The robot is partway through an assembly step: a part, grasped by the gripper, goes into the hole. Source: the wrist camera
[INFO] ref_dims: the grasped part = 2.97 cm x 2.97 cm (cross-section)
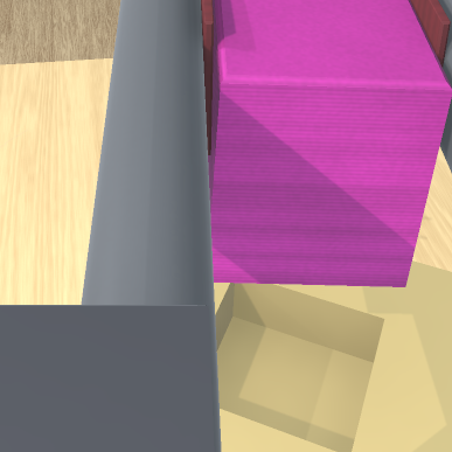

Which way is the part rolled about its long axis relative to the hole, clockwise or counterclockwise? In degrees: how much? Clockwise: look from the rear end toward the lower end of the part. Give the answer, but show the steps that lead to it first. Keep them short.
Across its lower end, its midline runs from [208, 214] to [378, 219]
Matched to the hole, that would run from [213, 192] to [379, 243]
So it's rolled about 22° counterclockwise
Final answer: 22° counterclockwise
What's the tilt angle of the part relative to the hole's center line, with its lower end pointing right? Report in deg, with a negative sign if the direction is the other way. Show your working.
Lower end at [293, 217]
30 mm back along its center line: [314, 65]
If it were straight, that would be at [309, 63]
The difference has a component of 6.1 px right
At about 6.9 px/mm, that's 6.1 / 6.9 = 0.9 mm
Its rear end leans asin(0.9 / 30) = 2° that way, so its lower end points left
Final answer: -2
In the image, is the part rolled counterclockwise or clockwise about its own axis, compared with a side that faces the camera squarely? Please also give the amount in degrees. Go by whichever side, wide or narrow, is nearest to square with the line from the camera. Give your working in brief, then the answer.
Across its lower end, its midline runs from [208, 214] to [378, 219]
Square to the camera, that would run from [209, 202] to [380, 232]
So it's rolled about 12° counterclockwise
Final answer: 12° counterclockwise
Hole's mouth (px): [286, 354]
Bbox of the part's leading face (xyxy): [206, 158, 397, 286]
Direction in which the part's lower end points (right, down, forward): [-0.04, 0.87, 0.50]
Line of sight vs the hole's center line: 39°
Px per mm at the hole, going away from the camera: 4.6
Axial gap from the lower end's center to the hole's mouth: 32.5 mm
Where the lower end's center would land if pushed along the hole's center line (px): [280, 352]
